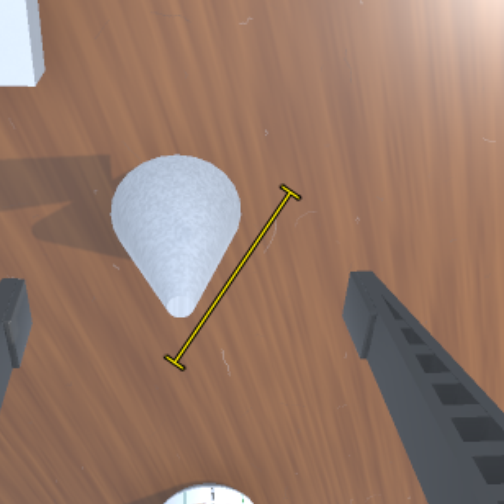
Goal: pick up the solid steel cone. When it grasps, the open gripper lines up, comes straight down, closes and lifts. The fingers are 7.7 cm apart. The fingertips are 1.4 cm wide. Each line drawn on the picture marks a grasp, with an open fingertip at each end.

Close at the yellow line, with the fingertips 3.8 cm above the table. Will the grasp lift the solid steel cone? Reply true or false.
false
